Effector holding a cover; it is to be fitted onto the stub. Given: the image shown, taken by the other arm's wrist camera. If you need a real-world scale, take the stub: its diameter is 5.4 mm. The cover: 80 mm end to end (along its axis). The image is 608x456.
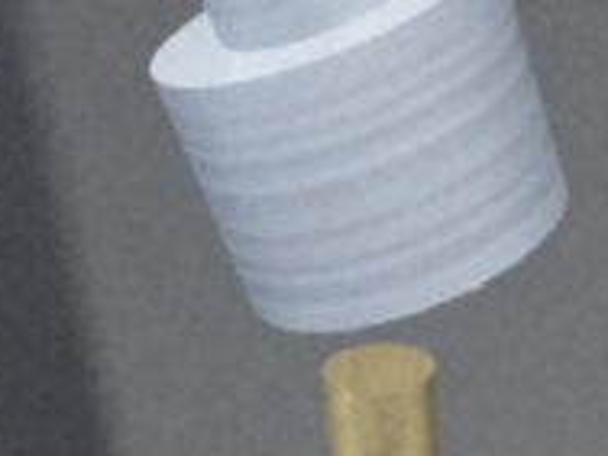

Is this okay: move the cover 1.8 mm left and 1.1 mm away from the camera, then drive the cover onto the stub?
No. Tilt the cover's rear end 16° right, pivoting on its leading end. Then make that move, and slide it straight on.
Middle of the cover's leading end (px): (408, 248)
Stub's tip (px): (378, 367)
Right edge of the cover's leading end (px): (568, 194)
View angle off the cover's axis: 69°
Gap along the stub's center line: 6.1 mm
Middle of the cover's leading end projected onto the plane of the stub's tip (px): (416, 375)
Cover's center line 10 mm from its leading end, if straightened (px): (394, 11)
